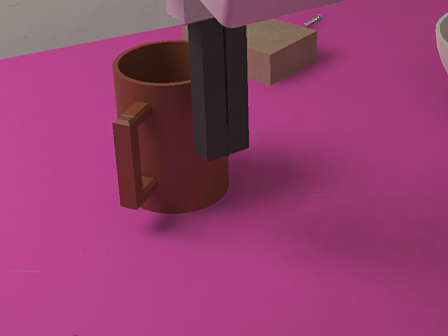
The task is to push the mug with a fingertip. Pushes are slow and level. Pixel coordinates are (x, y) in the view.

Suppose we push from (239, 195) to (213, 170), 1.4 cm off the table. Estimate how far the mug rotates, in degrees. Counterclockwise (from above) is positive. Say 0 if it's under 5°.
12
